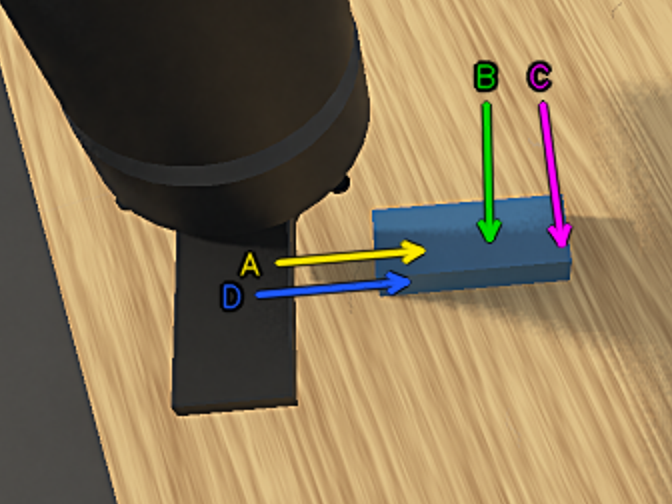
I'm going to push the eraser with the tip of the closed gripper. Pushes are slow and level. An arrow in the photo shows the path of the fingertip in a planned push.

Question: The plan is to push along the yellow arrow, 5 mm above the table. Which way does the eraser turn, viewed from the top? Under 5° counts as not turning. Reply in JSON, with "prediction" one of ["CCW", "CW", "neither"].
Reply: {"prediction": "neither"}
